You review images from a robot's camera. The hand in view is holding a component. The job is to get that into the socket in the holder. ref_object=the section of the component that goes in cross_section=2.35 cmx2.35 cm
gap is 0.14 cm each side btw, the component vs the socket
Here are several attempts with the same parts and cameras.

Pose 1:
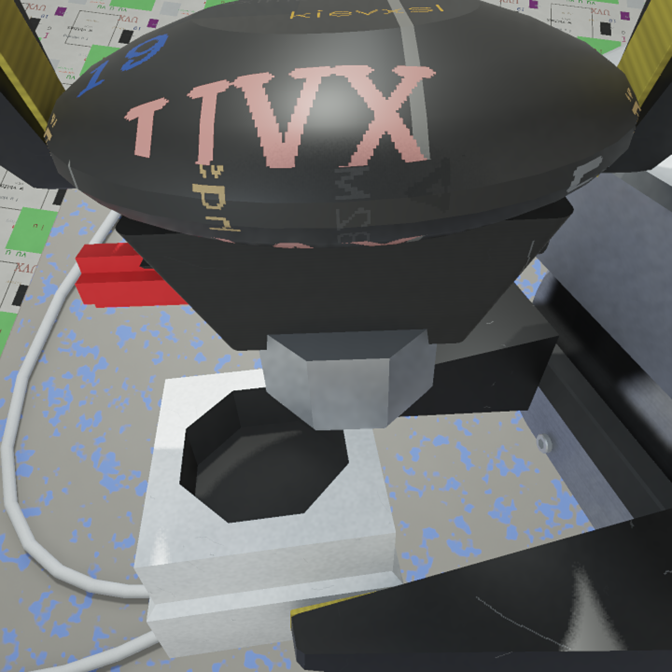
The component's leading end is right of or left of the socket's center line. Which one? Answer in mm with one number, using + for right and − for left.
+14.2

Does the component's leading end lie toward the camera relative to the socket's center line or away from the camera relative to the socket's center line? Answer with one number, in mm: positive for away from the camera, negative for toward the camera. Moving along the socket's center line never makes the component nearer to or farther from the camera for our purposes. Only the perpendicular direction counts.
+1.5
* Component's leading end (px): (348, 370)
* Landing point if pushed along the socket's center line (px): (349, 428)

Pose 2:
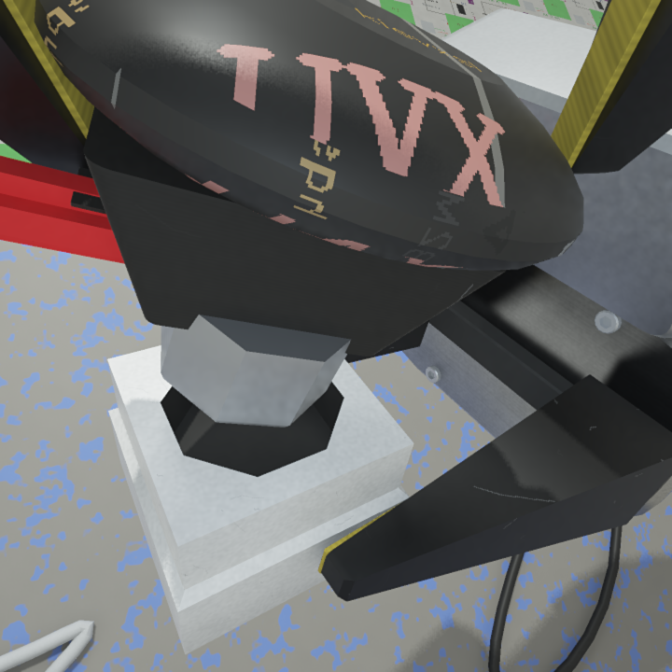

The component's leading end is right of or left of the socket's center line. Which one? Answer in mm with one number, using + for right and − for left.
-1.9

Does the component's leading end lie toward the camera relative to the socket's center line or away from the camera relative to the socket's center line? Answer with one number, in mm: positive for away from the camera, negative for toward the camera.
-0.3
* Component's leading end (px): (242, 363)
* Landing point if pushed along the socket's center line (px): (242, 401)

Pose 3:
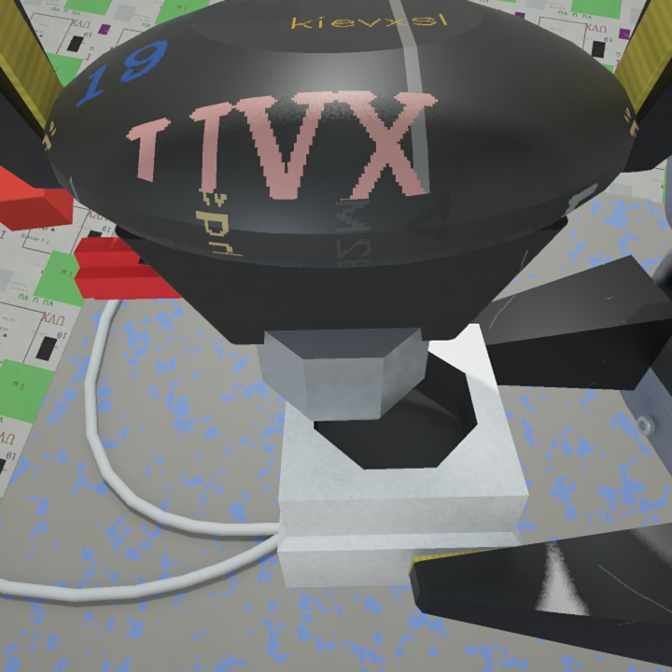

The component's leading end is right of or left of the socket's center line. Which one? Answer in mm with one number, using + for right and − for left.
-8.0

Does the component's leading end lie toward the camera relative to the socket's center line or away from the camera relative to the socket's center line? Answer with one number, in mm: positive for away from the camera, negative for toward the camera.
-0.7
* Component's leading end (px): (343, 360)
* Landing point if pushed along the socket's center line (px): (344, 401)

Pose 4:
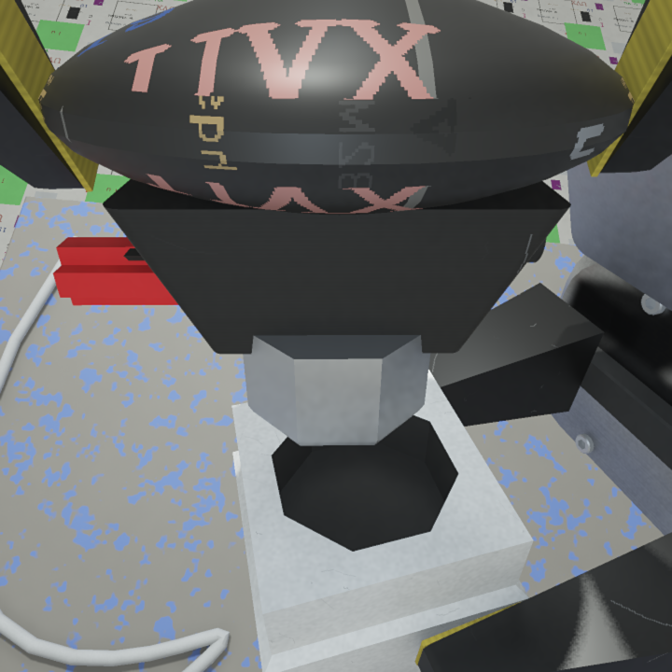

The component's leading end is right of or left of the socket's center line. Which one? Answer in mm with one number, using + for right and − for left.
-3.9

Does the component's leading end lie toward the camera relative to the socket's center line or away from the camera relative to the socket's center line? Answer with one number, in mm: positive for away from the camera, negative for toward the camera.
+3.5
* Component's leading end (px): (336, 390)
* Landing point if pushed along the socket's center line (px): (337, 446)

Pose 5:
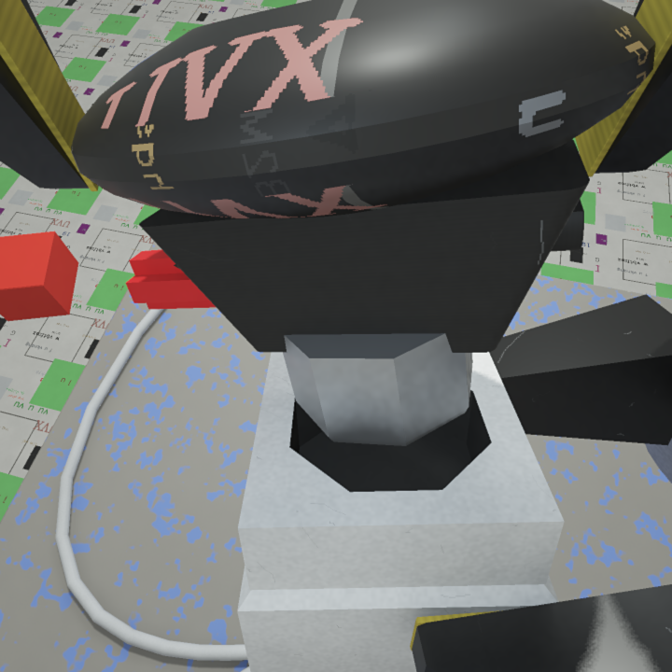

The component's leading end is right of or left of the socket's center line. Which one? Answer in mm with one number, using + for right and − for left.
-0.2

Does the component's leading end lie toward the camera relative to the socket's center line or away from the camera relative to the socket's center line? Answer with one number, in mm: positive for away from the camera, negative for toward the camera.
+3.3
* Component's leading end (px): (385, 388)
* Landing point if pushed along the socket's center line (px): (385, 402)
